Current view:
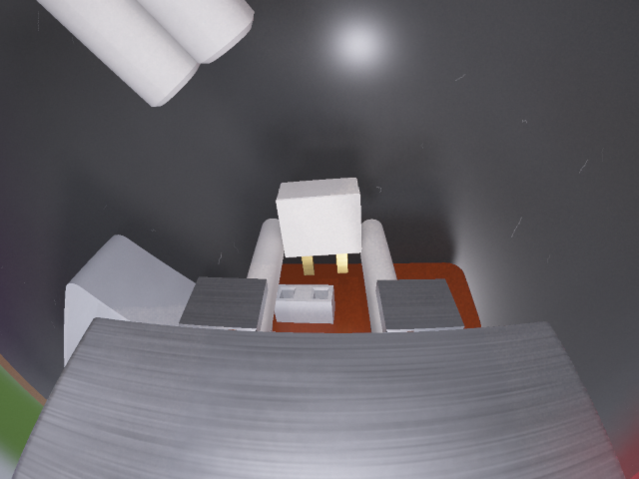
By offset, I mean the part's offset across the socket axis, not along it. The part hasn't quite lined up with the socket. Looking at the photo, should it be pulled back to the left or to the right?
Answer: It should be pulled back to the left.

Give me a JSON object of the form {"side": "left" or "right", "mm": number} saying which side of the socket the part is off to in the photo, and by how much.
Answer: {"side": "right", "mm": 9}

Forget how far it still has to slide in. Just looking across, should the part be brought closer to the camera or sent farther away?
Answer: closer

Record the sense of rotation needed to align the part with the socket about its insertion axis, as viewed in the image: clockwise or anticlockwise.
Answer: clockwise

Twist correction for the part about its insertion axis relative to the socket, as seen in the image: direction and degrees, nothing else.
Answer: clockwise 6°
